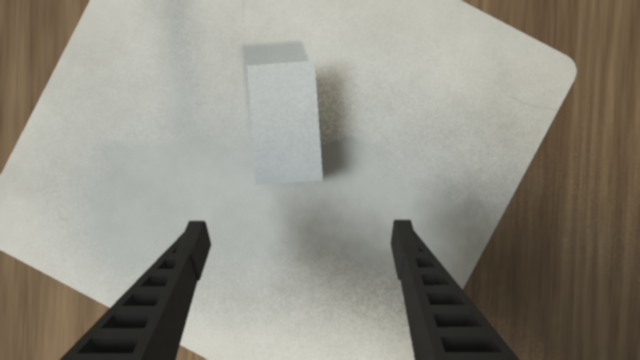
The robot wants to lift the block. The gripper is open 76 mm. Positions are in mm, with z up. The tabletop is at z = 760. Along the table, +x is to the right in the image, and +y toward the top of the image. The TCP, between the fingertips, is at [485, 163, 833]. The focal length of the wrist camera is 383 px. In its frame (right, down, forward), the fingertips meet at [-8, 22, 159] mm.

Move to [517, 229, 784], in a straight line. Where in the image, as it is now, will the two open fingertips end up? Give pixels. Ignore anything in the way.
[295, 97] and [436, 95]

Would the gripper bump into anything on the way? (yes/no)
yes
